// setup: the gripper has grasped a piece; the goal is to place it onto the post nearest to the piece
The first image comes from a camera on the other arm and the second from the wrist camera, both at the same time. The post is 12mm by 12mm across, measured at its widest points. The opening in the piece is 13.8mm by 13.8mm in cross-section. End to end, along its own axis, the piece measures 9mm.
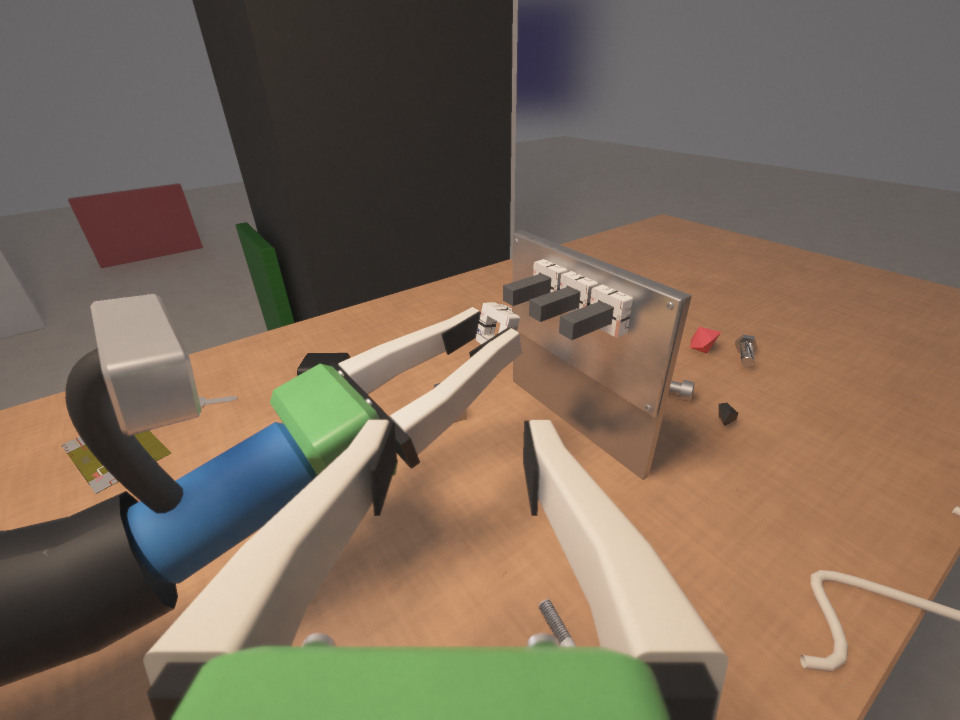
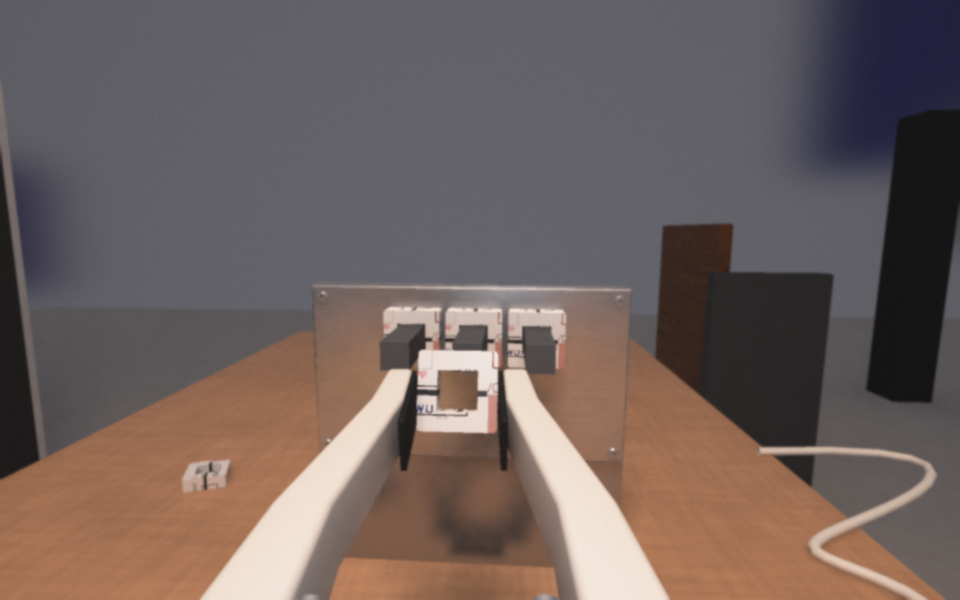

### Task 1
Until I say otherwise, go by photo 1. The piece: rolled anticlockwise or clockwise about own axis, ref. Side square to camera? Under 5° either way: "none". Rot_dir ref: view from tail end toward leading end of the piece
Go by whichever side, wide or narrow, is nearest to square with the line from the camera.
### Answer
clockwise
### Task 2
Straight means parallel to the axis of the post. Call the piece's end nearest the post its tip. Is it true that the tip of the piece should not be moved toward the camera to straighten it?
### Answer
No
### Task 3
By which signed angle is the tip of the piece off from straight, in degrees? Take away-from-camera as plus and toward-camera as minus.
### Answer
+10°
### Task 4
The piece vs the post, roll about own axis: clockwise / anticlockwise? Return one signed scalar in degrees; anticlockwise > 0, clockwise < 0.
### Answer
0
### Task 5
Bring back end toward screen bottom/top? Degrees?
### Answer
Toward screen bottom, 12°
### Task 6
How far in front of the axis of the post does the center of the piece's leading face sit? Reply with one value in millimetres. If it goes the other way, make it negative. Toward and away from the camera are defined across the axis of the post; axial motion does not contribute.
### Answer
-2.7
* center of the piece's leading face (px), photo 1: (502, 328)
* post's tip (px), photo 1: (534, 310)
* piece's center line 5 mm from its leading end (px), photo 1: (496, 328)
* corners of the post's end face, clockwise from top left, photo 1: (529, 299), (541, 306), (540, 322), (528, 315)
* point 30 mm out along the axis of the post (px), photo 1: (499, 323)
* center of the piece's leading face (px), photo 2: (459, 389)
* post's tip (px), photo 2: (466, 357)
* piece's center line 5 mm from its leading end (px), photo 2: (458, 390)
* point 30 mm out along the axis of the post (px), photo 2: (459, 380)
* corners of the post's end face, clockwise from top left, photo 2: (452, 343), (481, 343), (481, 372), (452, 371)
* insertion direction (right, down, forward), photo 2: [0.06, -0.14, 0.99]
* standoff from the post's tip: 26.8 mm
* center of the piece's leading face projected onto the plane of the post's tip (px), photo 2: (466, 368)
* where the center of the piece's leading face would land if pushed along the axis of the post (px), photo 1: (534, 316)
